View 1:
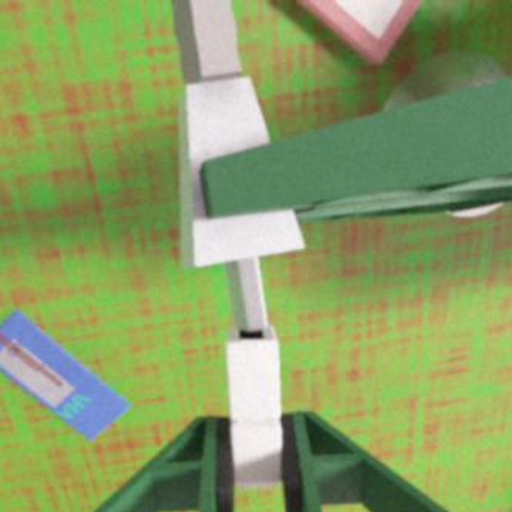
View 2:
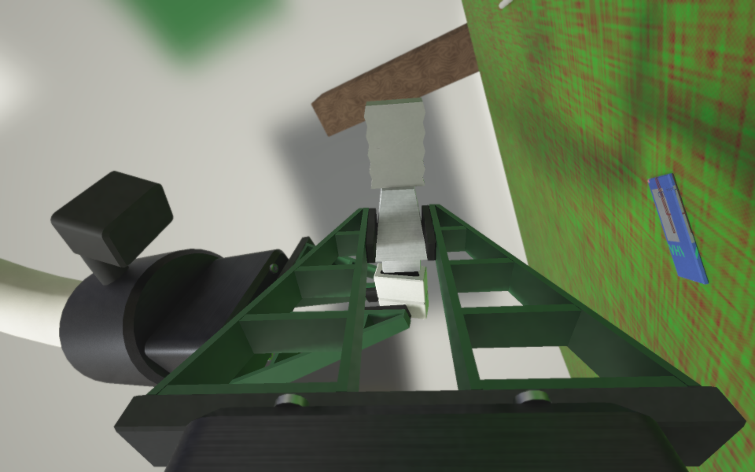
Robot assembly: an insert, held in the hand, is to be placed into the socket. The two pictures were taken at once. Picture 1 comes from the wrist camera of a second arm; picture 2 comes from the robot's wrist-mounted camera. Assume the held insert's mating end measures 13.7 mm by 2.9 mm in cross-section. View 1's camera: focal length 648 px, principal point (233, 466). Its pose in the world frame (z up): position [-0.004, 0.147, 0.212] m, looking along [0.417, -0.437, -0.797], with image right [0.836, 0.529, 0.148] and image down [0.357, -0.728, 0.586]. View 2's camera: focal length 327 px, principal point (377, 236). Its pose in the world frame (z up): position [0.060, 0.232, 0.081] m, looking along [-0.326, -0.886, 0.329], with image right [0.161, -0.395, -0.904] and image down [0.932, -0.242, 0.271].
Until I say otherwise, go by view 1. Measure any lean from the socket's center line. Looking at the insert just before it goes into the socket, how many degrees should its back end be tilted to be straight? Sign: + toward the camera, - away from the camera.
+2°

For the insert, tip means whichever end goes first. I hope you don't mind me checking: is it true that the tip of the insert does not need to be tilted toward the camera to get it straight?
Yes

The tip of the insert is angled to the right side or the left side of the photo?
It is angled to the right side.

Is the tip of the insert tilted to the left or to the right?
The tip is tilted to the right.

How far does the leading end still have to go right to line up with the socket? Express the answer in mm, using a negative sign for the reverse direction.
+0.2

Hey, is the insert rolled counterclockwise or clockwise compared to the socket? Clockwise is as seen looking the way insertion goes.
counterclockwise

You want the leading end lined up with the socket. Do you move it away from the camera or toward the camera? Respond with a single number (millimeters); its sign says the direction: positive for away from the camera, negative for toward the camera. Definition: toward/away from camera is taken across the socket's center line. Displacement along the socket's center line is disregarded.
-0.6
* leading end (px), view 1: (249, 328)
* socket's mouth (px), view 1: (250, 333)
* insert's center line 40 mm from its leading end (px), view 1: (206, 49)
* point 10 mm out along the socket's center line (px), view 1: (247, 268)
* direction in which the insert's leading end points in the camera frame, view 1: [0.16, 0.94, 0.30]
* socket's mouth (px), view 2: (400, 271)
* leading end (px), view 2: (401, 269)
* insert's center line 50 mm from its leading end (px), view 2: (395, 133)
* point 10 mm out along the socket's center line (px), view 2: (397, 251)
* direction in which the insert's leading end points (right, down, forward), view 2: [0.08, 0.82, 0.56]
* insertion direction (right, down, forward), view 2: [0.14, 0.76, 0.64]
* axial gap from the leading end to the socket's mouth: 0.7 mm
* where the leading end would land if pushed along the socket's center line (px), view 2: (401, 271)
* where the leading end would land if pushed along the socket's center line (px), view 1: (249, 332)

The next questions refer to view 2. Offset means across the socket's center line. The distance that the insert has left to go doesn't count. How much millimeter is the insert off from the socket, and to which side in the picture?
0.6 mm to the right

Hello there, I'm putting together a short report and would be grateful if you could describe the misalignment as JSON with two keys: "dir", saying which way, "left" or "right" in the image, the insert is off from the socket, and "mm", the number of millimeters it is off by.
{"dir": "right", "mm": 0.6}
